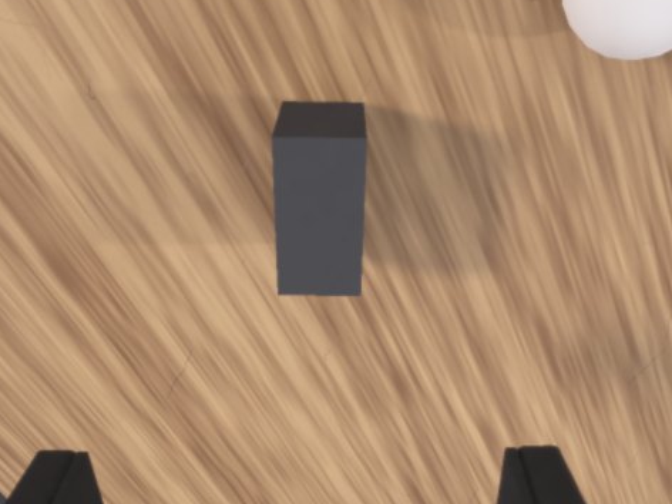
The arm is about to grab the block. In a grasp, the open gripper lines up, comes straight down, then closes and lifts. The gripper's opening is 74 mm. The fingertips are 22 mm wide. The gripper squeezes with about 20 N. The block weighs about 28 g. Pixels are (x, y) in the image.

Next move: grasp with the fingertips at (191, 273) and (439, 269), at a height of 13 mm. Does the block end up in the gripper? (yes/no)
yes
